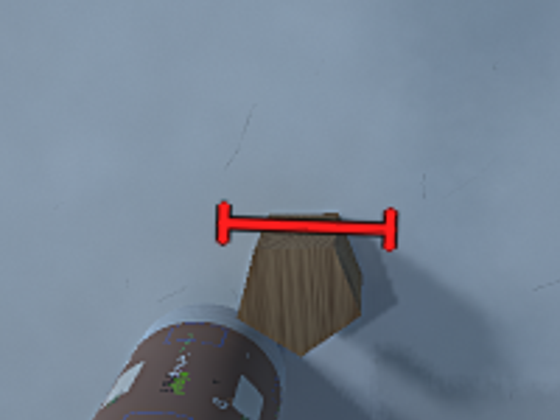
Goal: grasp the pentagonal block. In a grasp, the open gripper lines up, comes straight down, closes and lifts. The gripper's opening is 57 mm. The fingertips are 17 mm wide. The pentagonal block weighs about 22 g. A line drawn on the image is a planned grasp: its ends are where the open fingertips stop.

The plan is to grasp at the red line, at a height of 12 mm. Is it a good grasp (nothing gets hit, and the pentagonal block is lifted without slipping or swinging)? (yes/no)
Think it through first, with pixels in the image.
Open fingertips: (223, 223) and (390, 229)
Way in: clear.
The fingers overlap it by 22 mm from their tips.
Width at the pads: 30 mm
Once gripped, the pads press on it about 20° from head-on.
Weight: about 22 g
Center of mass: (301, 277), 15 mm horizontally from the middle of where it's gripped
The pads can hold that.
Answer: yes
